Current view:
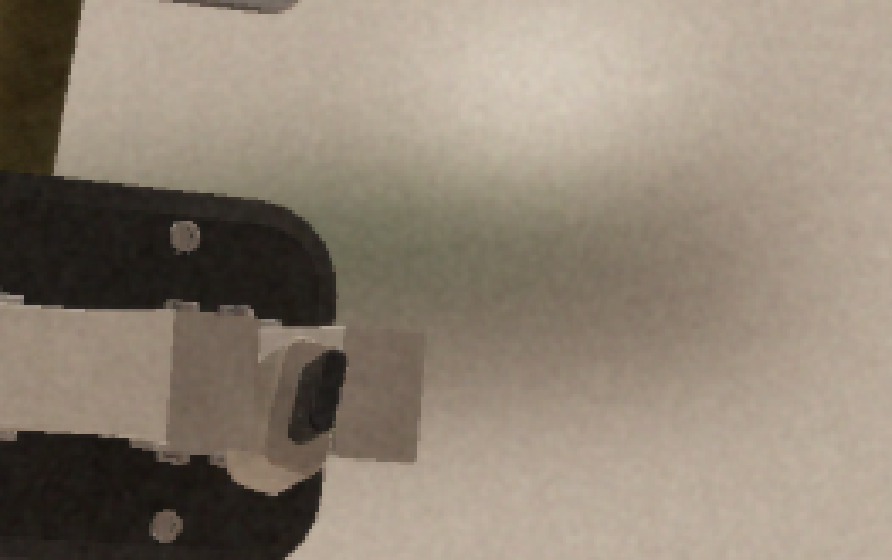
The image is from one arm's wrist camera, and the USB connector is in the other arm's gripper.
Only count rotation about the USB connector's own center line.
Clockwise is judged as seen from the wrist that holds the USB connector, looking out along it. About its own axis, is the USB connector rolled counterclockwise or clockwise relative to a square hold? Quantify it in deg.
12.7° counterclockwise
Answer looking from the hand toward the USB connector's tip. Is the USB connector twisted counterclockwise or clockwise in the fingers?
counterclockwise
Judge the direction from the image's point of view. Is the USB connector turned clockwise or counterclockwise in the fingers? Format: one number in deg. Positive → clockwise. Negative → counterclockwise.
+12.7
